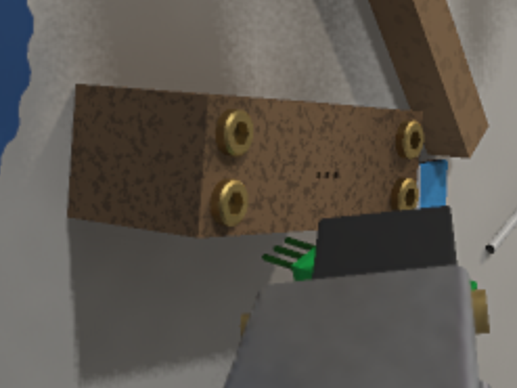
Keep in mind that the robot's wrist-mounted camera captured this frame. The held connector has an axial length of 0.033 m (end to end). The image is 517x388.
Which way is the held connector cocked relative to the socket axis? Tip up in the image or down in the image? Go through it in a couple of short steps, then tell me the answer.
Tip at (275, 248)
10 mm back along its center line: (327, 265)
If it were straight, that would be at (331, 257)
The difference has a component of 8.6 px down in the image
At about 6.99 px/mm, that's 8.6 / 6.99 = 1.2 mm
Its rear end leans asin(1.2 / 10) = 7° that way, so its tip points up in the image
Answer: Up
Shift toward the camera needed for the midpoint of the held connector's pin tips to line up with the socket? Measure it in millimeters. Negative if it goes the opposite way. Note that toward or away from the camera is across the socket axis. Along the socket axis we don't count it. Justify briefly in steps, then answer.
Tip at (275, 248), socket at (327, 175)
Gap along the axis ≈ 6.5 mm
Pushed straight in, it lands at (240, 242)
Its miss has a component of 77.5 px toward the camera
Scale that way ≈ 3.7 px/mm
Offset = 77.5 / 3.7 = 20.9 mm
Answer: -20.9
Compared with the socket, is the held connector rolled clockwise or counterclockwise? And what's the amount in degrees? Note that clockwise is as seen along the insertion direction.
28 deg counterclockwise
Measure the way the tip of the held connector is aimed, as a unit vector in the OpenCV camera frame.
[-0.79, -0.23, 0.57]
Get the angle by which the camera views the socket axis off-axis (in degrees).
56
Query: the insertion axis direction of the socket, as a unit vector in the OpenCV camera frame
[-0.85, -0.11, 0.51]
